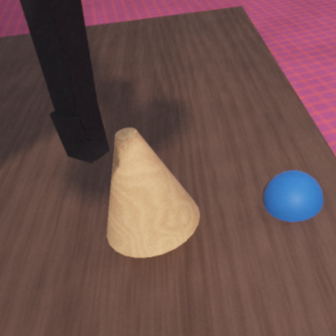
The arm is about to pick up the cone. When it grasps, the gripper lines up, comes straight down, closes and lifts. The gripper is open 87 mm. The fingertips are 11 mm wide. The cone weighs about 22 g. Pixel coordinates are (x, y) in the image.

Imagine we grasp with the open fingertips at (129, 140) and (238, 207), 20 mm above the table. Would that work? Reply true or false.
false
